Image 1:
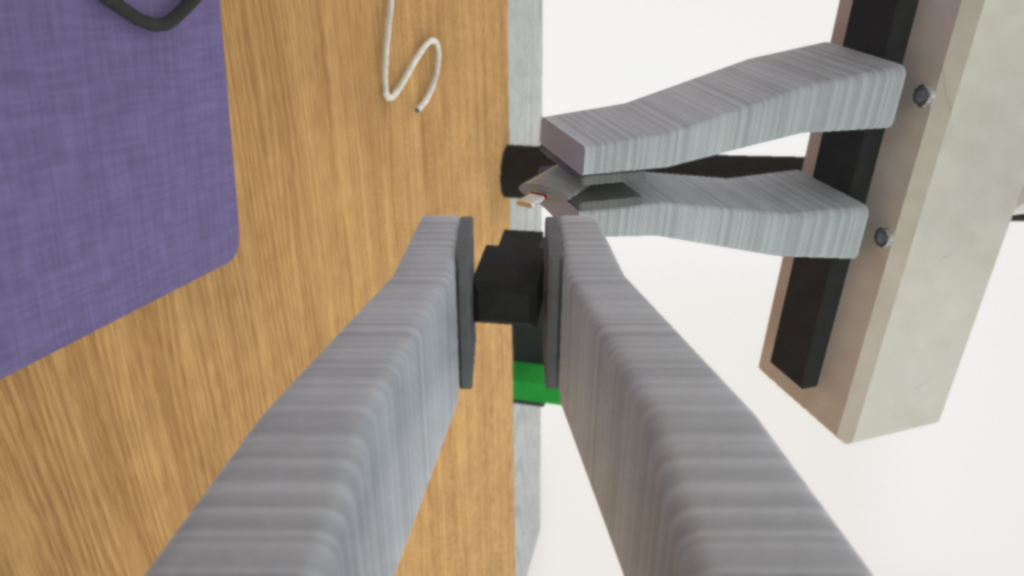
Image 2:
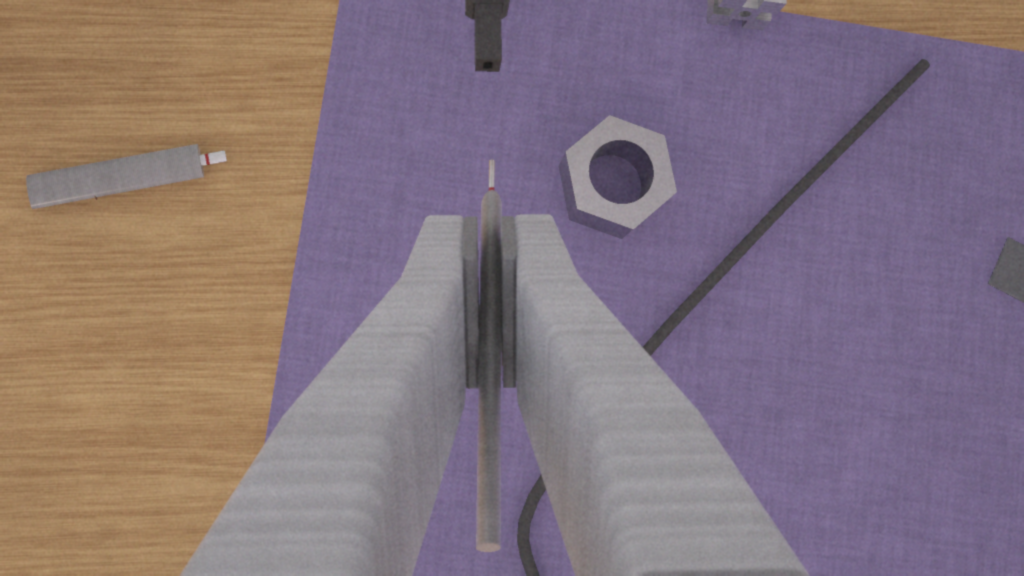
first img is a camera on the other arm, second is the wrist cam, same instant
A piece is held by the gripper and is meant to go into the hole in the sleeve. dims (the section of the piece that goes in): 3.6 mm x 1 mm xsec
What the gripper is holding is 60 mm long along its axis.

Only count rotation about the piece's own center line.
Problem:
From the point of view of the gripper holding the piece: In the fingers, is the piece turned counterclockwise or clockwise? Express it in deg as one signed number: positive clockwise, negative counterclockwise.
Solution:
1
